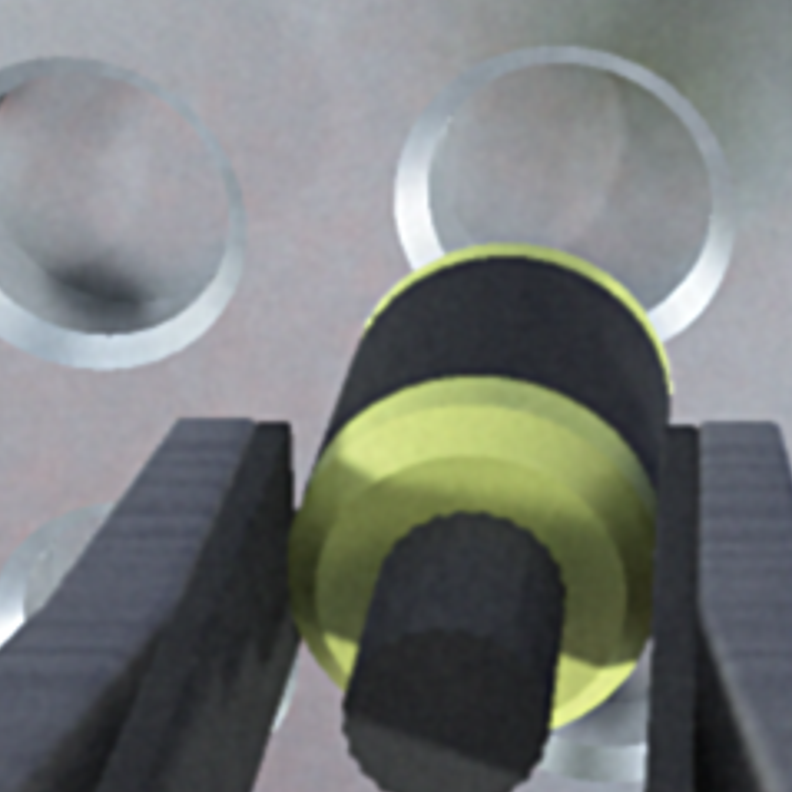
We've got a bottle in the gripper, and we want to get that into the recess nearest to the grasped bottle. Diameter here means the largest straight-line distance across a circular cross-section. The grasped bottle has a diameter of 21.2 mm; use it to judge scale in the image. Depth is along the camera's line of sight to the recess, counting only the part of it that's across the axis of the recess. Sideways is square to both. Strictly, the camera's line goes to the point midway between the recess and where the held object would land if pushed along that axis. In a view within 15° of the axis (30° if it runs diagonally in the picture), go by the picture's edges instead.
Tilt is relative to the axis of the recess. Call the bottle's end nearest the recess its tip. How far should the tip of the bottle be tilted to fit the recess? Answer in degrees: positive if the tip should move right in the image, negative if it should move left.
+4°

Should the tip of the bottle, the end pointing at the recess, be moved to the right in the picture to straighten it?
Yes

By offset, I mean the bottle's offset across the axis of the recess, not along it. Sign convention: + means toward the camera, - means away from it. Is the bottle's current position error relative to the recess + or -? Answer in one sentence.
The error is -.

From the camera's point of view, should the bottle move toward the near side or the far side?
Toward the near side.

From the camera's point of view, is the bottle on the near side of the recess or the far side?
The far side.

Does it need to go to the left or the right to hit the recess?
left

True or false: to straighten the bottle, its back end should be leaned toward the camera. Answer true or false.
false

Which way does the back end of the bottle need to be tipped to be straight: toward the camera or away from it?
The back end needs to be tipped away from the camera.

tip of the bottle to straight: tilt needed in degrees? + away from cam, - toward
-3°
